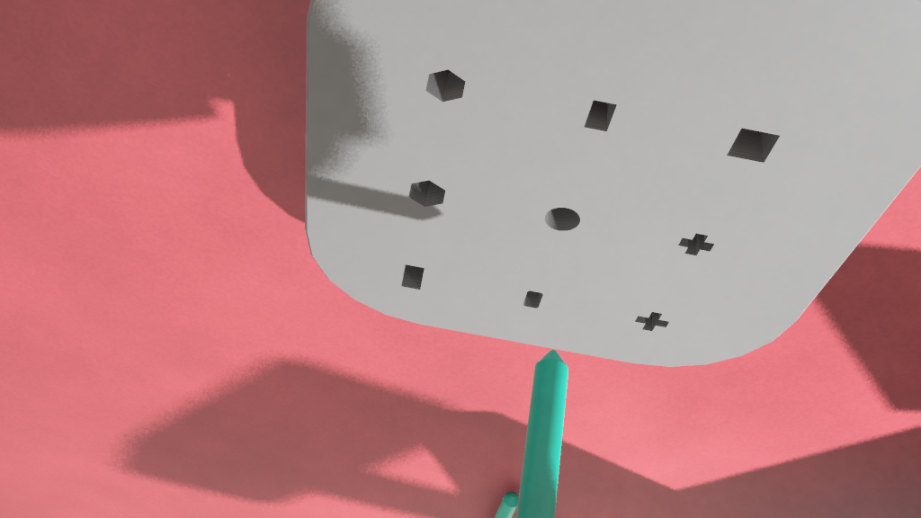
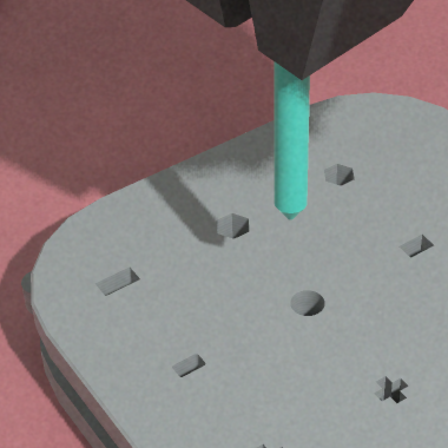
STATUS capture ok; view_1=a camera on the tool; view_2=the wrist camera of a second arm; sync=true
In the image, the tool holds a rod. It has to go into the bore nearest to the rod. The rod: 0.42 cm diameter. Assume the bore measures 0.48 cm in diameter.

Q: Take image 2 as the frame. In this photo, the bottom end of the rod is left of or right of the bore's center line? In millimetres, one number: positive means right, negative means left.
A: -2.4

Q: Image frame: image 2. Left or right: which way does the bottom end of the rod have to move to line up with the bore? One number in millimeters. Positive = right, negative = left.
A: +2.4

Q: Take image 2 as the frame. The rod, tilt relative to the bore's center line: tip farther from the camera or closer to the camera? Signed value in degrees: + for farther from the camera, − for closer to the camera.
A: -3.0

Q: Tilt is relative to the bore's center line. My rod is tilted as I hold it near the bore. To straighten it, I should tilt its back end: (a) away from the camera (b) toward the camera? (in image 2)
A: b

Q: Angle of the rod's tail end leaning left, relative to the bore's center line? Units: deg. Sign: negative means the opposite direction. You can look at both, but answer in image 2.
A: -0.2

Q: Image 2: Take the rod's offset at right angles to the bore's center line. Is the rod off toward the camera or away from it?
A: toward
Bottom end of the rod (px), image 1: [553, 352]
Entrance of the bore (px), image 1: [562, 219]
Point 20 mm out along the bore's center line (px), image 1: [553, 342]
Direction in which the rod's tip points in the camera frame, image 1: [0.16, -0.75, 0.64]
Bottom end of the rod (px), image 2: [290, 217]
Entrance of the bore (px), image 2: [307, 303]
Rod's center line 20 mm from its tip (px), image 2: [291, 88]
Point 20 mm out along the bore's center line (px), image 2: [309, 198]
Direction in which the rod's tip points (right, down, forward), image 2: [-0.01, 0.73, 0.69]
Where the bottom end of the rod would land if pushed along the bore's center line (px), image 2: [289, 317]
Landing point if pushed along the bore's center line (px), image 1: [561, 236]
